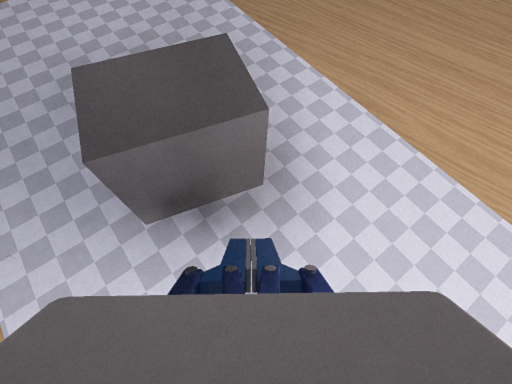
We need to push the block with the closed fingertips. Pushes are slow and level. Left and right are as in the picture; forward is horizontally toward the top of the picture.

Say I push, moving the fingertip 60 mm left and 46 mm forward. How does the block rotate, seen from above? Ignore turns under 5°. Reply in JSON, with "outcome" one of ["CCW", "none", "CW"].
{"outcome": "CW"}

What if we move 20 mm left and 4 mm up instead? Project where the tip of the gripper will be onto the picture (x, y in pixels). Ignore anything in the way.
(211, 246)
